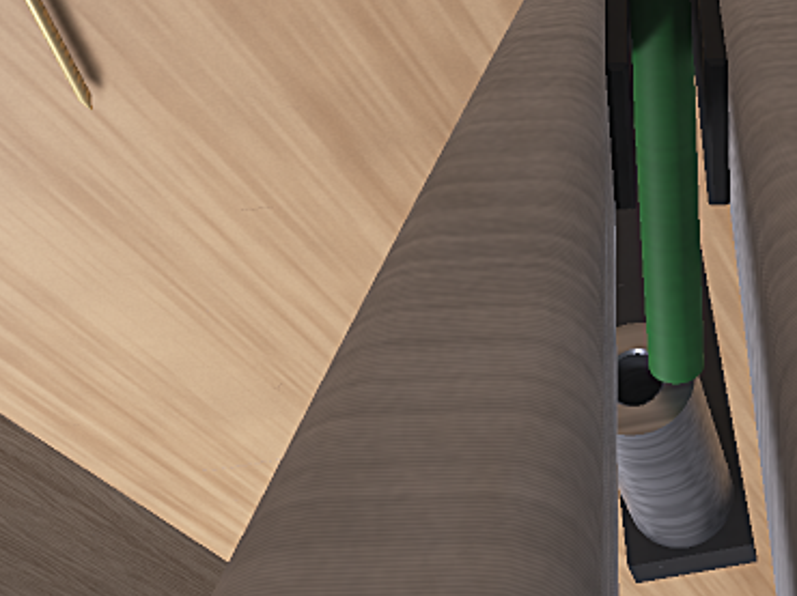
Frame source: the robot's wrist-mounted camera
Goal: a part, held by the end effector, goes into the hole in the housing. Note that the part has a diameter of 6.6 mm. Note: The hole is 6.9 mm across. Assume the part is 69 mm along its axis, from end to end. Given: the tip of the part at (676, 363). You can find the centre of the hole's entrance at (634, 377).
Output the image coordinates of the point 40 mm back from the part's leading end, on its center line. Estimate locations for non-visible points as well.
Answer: (663, 78)
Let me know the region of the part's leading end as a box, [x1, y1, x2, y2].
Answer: [648, 344, 704, 383]
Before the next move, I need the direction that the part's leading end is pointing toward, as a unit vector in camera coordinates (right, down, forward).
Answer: [0.06, 0.87, 0.48]
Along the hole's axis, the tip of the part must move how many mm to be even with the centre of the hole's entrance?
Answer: 3.6 mm
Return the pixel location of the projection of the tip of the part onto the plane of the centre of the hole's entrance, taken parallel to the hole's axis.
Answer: (681, 378)
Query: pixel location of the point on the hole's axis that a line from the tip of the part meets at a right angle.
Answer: (629, 363)
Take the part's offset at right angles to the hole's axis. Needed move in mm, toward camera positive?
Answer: -2.3 mm
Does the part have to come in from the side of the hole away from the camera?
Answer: No
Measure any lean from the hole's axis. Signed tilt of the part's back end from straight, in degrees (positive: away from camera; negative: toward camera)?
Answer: +16°
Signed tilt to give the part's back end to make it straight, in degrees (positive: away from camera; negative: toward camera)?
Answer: -16°
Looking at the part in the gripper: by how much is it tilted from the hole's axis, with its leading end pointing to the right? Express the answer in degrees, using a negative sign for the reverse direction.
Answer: -13
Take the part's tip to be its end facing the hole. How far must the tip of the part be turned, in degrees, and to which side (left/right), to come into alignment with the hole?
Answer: 13 degrees, right
